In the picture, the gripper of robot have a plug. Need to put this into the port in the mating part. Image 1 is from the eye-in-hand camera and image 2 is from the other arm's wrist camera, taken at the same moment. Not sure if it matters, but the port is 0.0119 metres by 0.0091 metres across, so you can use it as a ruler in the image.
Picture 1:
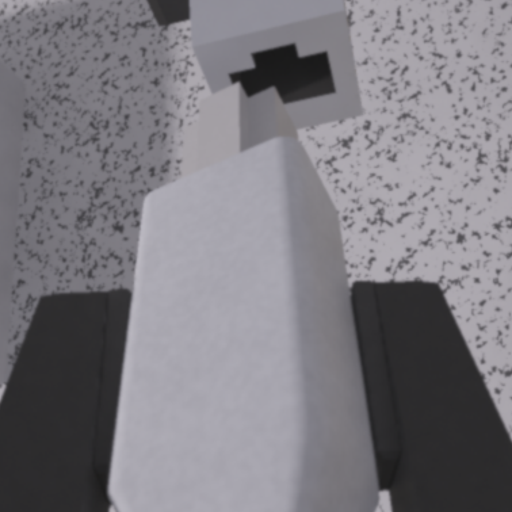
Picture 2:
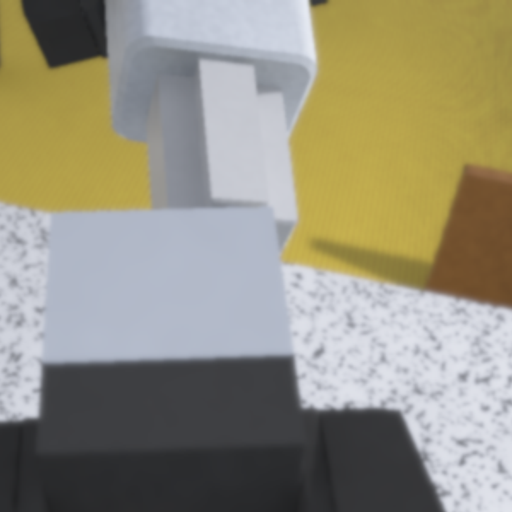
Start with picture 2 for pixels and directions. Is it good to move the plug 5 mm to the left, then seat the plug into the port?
No. Swing the plug's tail end 16 deg away from the viewer, pivoting on its leading end. Roll it 11 deg clockwise, as seen from its tail end. Then make that move, and slide it straight in.
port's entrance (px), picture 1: (283, 83)
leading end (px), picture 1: (241, 128)
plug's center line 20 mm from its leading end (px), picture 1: (243, 239)
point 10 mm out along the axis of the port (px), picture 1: (290, 149)
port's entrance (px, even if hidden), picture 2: (165, 290)
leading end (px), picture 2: (225, 240)
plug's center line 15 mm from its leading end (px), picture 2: (212, 103)
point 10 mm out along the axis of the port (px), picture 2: (162, 215)
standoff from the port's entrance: 6 mm
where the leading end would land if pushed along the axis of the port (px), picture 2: (229, 285)
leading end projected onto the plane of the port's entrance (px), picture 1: (238, 91)
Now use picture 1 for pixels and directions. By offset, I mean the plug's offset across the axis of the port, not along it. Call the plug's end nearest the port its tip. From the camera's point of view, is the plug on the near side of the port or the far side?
The far side.
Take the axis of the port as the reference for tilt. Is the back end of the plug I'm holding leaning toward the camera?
Yes.
